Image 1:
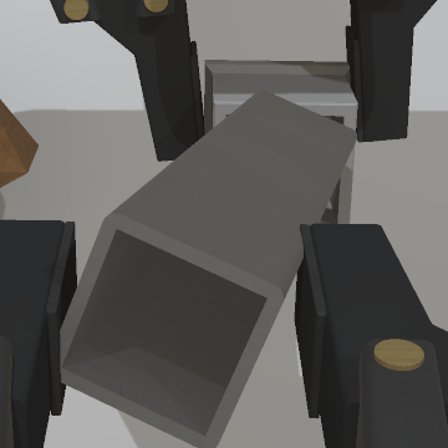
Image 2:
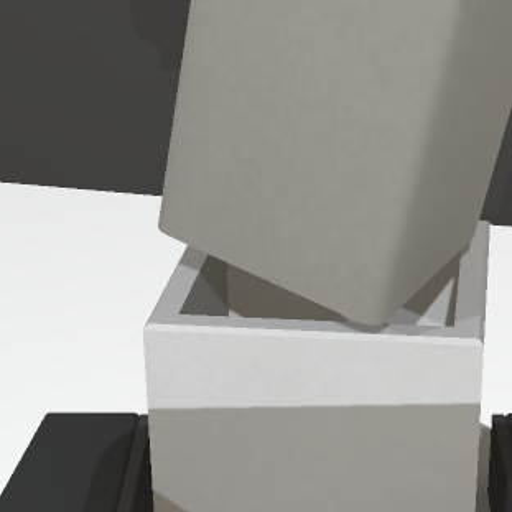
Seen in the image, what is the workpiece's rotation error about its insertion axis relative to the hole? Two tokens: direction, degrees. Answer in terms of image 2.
clockwise 20.5
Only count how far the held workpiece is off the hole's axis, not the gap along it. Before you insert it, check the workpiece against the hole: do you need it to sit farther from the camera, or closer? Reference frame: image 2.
Farther
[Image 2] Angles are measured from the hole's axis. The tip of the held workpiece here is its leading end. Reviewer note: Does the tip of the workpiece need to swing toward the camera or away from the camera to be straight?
The tip needs to swing 8.6° toward the camera.
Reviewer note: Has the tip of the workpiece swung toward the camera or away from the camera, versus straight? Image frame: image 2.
The tip has swung 8.6° away from the camera.
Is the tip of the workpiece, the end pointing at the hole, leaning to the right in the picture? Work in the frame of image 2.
No
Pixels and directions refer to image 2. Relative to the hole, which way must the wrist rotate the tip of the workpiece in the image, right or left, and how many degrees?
Right, 11.0 degrees
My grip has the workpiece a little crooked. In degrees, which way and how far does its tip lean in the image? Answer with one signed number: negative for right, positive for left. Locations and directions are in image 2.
11.0°
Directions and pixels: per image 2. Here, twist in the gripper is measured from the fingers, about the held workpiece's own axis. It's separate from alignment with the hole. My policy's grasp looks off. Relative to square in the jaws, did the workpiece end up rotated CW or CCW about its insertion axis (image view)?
CW
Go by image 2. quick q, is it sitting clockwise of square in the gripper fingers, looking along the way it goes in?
yes
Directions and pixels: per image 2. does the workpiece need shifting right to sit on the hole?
yes
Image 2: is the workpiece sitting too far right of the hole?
no
